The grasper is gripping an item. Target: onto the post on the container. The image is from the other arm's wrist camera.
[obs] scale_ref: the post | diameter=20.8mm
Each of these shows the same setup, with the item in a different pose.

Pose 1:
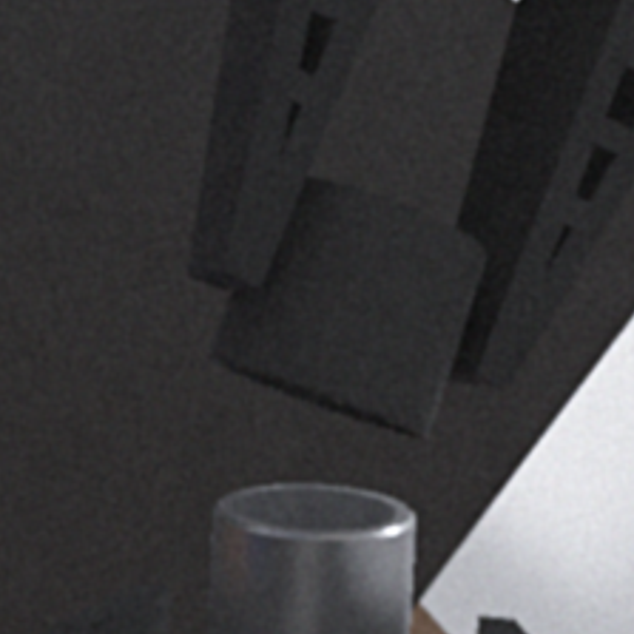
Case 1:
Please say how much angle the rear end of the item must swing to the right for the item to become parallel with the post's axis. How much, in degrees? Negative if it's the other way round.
-17
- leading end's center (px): [315, 399]
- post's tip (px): [314, 507]

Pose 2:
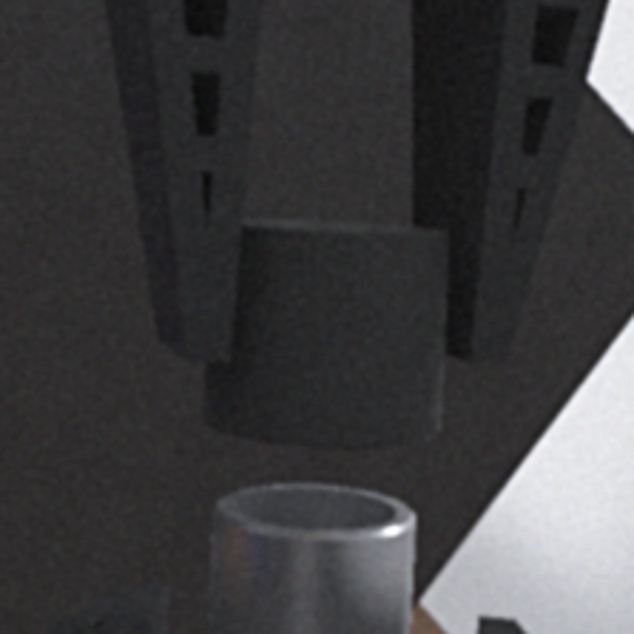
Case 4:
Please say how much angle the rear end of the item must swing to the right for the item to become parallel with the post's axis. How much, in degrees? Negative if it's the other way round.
0
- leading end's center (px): [320, 423]
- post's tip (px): [314, 507]

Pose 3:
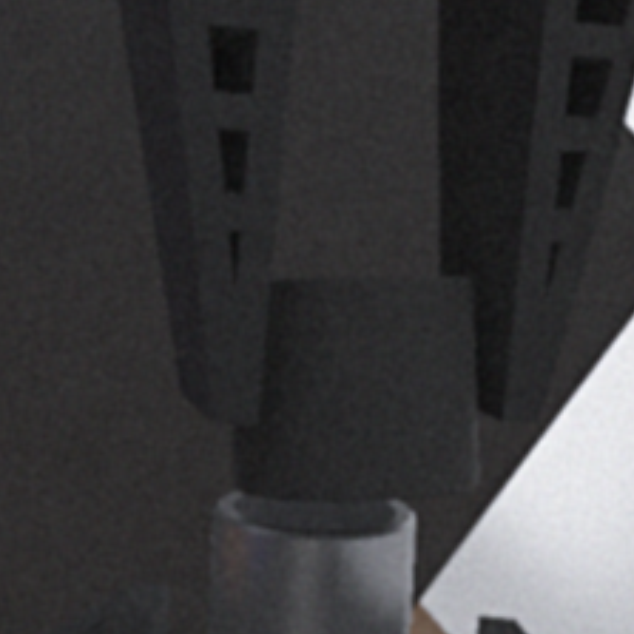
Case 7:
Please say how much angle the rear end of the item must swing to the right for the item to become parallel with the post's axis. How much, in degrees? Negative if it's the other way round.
4
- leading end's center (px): [355, 484]
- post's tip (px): [314, 507]

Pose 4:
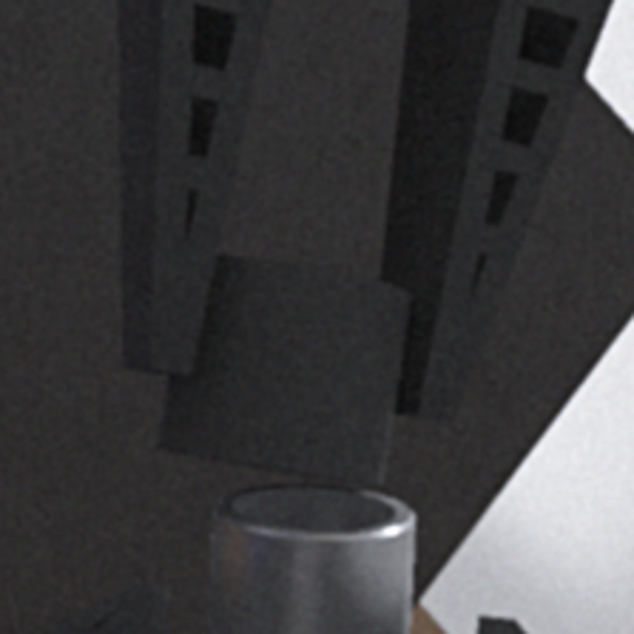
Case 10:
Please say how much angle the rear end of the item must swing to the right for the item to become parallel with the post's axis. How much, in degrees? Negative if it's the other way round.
-7
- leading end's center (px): [268, 466]
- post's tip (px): [314, 507]

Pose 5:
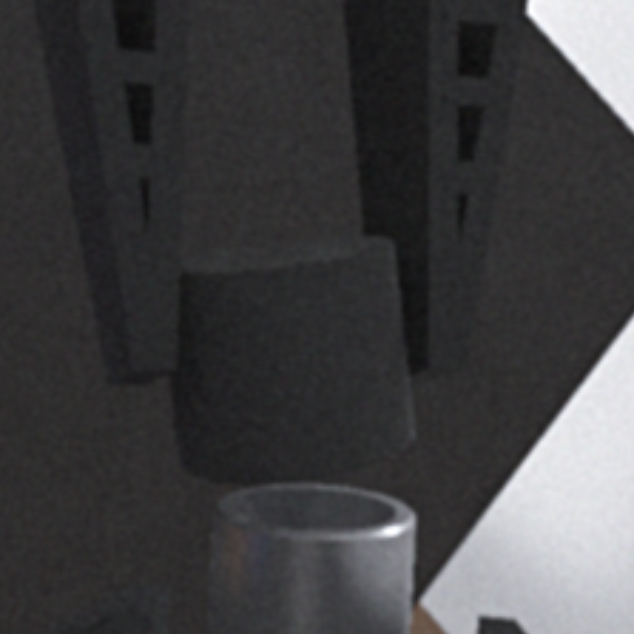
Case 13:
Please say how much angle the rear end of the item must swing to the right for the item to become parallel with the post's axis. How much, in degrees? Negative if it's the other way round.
9
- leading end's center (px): [296, 448]
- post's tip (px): [314, 507]

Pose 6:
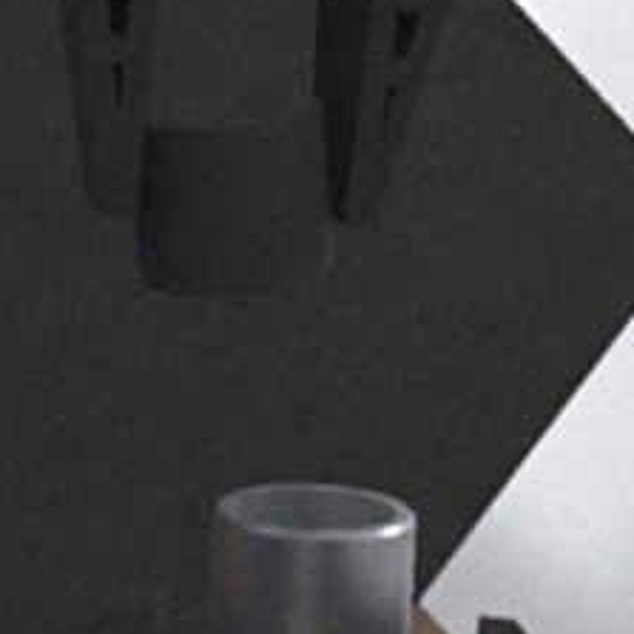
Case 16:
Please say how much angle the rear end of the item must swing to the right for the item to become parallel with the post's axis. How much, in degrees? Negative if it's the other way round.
7
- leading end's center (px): [237, 267]
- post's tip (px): [314, 507]

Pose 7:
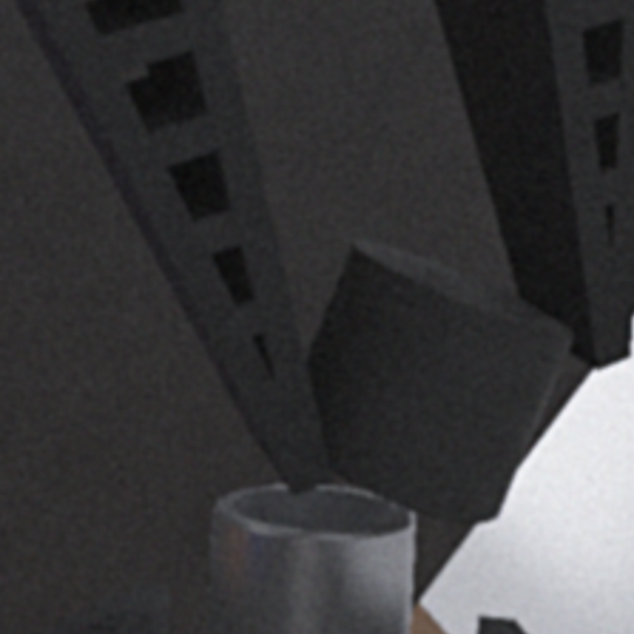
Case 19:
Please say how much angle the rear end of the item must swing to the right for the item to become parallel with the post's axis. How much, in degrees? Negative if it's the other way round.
-19
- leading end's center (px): [389, 465]
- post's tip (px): [314, 507]

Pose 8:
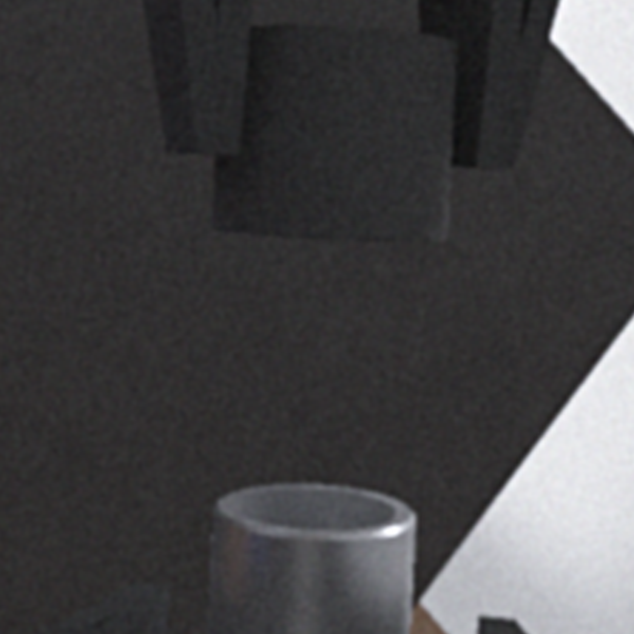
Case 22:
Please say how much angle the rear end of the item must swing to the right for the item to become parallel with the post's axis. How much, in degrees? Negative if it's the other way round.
0
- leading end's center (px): [328, 233]
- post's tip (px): [314, 507]
